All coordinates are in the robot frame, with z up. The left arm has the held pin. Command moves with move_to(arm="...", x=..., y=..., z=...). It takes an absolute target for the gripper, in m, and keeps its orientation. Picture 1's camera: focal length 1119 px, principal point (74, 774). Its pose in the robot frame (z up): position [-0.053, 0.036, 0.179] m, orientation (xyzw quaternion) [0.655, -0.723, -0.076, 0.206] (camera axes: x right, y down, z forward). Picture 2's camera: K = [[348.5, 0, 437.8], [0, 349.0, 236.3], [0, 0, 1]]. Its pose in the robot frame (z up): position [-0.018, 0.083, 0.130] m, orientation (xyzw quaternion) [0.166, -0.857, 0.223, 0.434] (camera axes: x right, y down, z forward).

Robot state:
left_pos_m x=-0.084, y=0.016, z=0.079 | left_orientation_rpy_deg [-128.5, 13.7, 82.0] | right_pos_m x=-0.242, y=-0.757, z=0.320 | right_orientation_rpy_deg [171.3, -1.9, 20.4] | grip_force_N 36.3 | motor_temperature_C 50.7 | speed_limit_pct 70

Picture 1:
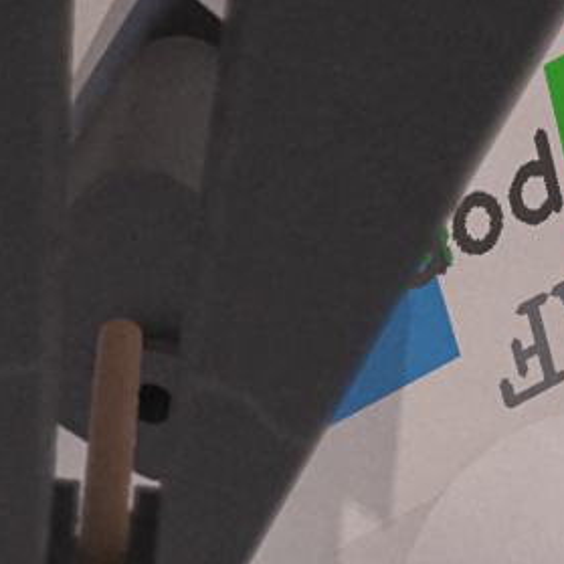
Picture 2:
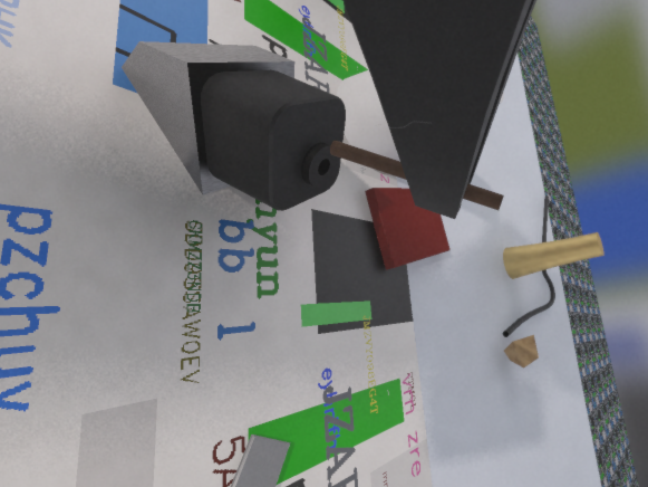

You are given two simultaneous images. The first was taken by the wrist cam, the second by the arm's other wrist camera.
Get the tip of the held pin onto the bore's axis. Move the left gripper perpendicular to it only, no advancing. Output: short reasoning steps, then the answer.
Now at x=-0.084, y=0.016, z=0.079
Move by x=-0.016, y=-0.003, z=-0.010
x: -0.084 - 0.016 = -0.100
y: 0.016 - 0.003 = 0.013
z: 0.079 - 0.010 = 0.069
=> move_to(arm="left", x=-0.100, y=0.013, z=0.069)
